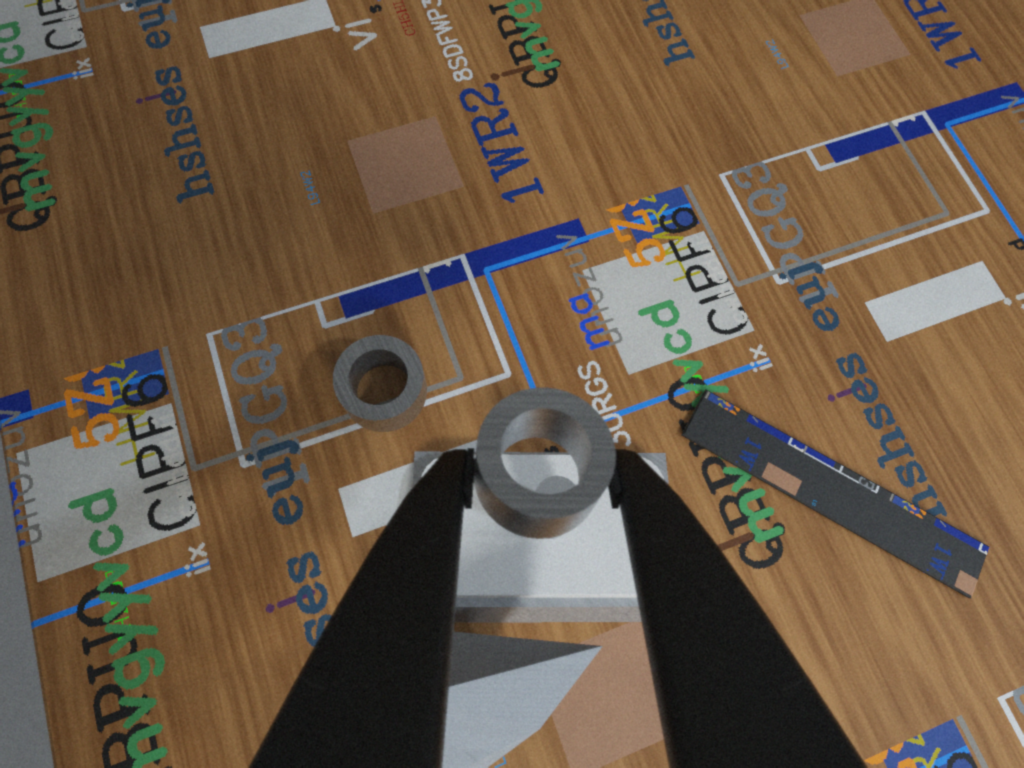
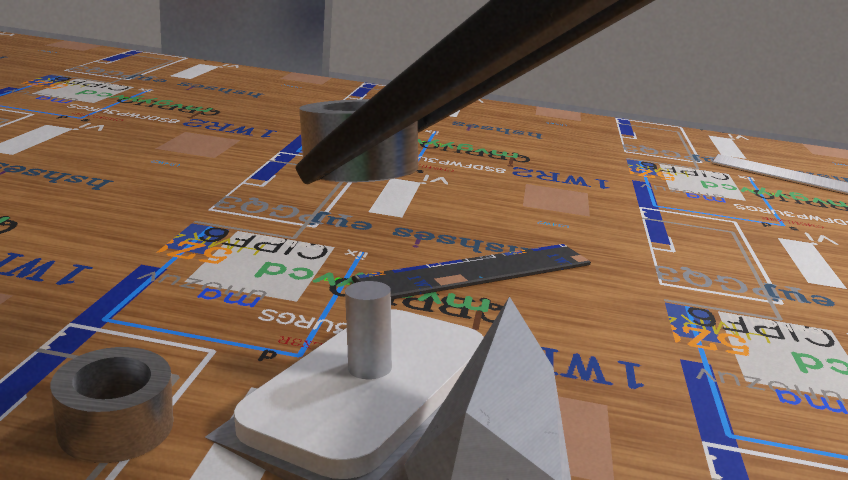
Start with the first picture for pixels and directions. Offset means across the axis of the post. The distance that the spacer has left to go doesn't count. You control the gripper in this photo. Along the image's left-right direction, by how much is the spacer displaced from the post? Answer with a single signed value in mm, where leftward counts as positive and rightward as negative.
+8 mm
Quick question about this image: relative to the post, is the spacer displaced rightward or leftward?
It's displaced leftward.
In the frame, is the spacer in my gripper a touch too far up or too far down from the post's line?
down
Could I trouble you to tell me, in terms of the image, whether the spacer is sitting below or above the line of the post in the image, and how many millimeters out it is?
Below, 5 mm
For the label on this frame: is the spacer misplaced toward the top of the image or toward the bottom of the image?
Bottom
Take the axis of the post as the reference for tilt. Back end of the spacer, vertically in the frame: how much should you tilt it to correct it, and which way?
2.9°, down
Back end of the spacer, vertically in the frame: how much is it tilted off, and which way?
2.9°, up
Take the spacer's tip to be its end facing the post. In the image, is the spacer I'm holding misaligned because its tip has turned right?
No
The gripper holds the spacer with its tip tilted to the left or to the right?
The tip is tilted to the left.
